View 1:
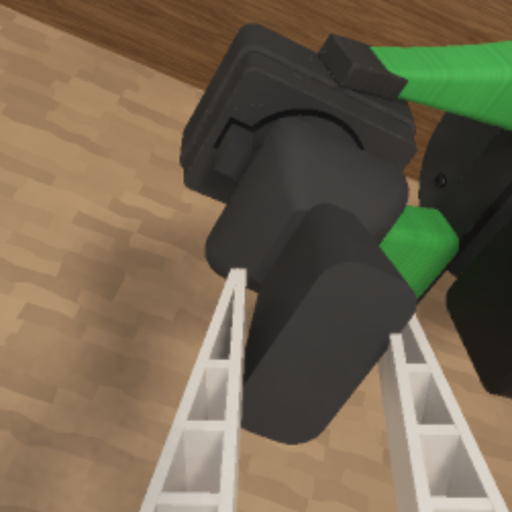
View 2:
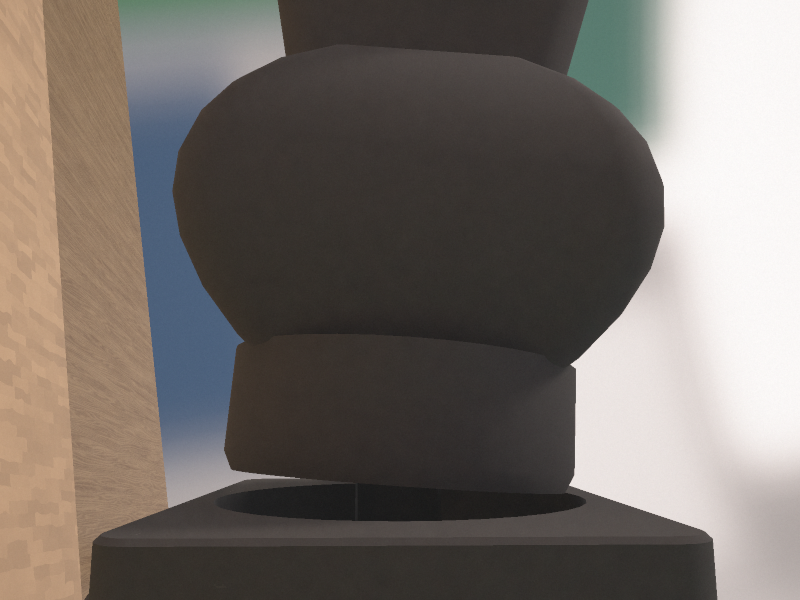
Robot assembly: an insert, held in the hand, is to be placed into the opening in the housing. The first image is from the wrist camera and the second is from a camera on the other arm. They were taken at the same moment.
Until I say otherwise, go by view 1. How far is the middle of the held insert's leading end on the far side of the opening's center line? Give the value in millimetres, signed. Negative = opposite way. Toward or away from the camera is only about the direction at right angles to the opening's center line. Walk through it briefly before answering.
View 1: tip at [299, 170], opening at [299, 166]
View 2: tip at [397, 480], opening at [400, 497]
Let g be the gap along the axis, d the offset away from view 1's camera, and s the offset to the right in view 1
s ≈ -0.1 mm
In view 1 it looks 1.0 mm out along the axis: 0.55 g + 0.84 d = 1.0
In view 2 it looks 1.5 mm out along the axis: 1.0 g - 0.06 d - 0.08 s = 1.5
Solving: g = 1.5 mm, d = 0.2 mm
Answer: 0.2

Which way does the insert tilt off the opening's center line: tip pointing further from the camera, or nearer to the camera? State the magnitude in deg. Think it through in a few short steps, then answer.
If it were straight, the insert would be seen about 33° from end-on
It's seen about 29° from end-on
Its tail end leans 33 - 29 = 4° nearer to the camera, so its tip points further from the camera
Answer: further, 4°
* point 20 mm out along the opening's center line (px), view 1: [304, 213]
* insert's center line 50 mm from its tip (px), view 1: [312, 290]
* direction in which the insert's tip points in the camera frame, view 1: [-0.03, -0.50, 0.86]
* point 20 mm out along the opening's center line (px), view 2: [399, 285]
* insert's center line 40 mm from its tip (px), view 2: [424, 88]
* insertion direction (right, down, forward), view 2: [0.00, 0.99, -0.17]
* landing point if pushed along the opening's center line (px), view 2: [397, 497]
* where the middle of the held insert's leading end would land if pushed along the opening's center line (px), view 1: [299, 167]
